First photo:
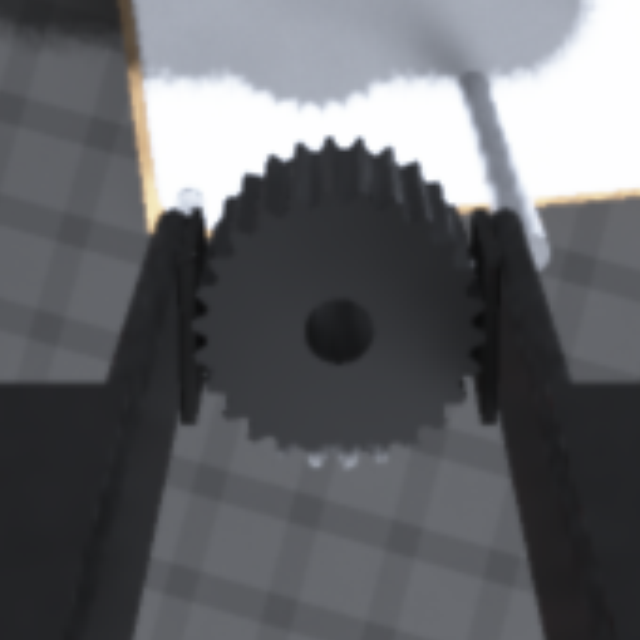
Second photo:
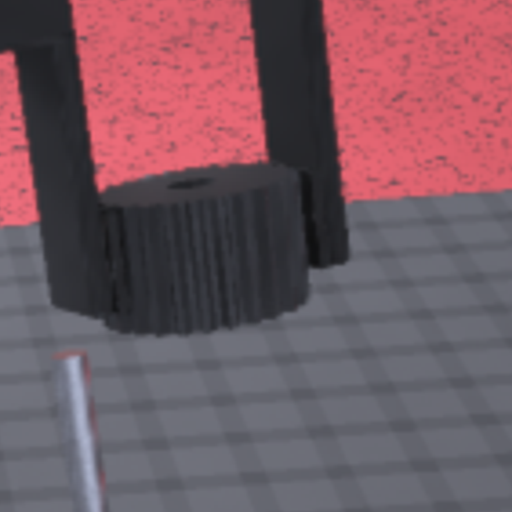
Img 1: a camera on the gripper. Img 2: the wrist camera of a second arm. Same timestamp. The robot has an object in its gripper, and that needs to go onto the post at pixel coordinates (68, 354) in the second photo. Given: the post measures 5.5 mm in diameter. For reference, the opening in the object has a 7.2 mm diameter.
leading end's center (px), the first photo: (338, 260)
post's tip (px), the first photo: (526, 253)
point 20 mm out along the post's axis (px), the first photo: (552, 333)
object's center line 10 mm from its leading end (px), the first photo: (338, 296)
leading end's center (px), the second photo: (206, 309)
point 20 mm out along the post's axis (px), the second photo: (49, 217)
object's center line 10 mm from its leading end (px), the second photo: (198, 242)
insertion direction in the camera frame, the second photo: [0.17, 0.94, 0.30]
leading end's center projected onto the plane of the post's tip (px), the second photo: (207, 322)
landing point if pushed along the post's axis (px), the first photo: (338, 253)
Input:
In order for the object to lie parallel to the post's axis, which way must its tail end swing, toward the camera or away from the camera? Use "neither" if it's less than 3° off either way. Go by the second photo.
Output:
neither
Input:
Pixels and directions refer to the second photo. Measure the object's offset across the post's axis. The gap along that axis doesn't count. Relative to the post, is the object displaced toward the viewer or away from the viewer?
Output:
Away from the viewer
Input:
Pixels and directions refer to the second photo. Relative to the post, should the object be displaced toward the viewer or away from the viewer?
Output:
Toward the viewer
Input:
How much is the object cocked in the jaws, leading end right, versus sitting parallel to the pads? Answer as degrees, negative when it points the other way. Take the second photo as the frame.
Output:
0
